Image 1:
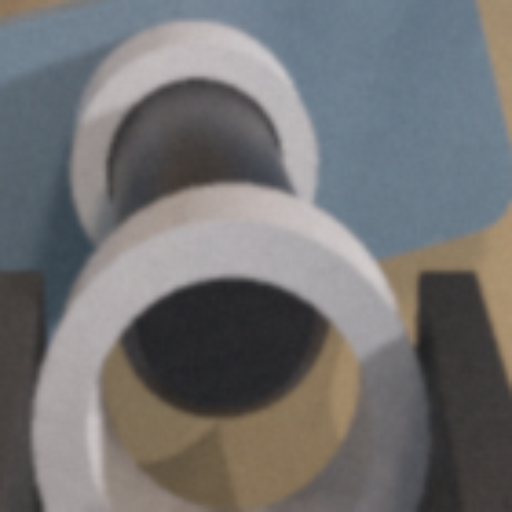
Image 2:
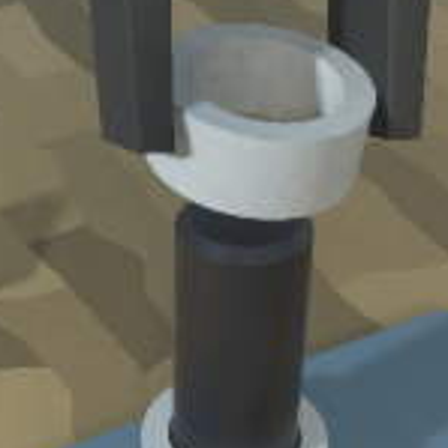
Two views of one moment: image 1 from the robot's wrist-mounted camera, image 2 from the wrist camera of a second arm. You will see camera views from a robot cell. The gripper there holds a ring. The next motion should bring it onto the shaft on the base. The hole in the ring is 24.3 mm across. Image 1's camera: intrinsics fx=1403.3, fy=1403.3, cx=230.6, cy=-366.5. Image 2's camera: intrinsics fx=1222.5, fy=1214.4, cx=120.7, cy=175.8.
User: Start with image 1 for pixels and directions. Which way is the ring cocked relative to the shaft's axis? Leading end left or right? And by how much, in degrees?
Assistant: 3.8 deg right
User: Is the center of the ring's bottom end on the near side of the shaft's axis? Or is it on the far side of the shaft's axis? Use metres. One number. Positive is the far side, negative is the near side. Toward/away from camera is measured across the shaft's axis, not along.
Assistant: 0.0005
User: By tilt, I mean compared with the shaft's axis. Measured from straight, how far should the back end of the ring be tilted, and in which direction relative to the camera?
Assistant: 7.1°, away from the camera
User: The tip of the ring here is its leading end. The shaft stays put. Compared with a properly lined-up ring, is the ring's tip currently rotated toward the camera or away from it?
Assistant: The tip is rotated 7.1° away from the camera.
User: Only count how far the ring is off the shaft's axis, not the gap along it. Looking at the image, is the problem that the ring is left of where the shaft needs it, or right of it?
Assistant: It's left of it.
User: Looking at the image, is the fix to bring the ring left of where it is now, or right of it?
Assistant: The fix is to bring it right.
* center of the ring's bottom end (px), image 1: (231, 370)
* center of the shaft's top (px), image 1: (226, 314)
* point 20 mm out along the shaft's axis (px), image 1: (246, 409)
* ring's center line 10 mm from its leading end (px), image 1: (231, 409)
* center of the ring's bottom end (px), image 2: (249, 154)
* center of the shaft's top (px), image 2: (244, 214)
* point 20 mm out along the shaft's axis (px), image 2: (250, 105)
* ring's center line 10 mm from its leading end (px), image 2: (260, 101)
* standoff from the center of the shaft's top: 0.0109 m
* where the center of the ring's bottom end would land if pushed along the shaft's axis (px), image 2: (246, 211)
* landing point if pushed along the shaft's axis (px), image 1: (221, 321)
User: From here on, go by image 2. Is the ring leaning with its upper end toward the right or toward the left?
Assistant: Its upper end is leaning toward the right.
